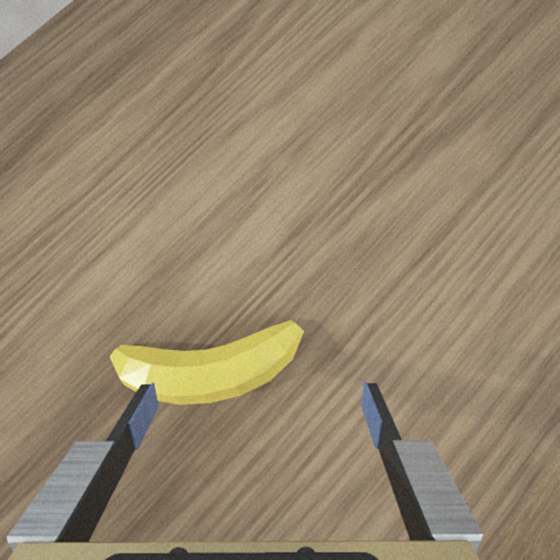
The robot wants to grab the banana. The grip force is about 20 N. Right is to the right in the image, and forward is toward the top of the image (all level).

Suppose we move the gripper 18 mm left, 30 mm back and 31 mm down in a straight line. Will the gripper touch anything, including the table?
No.
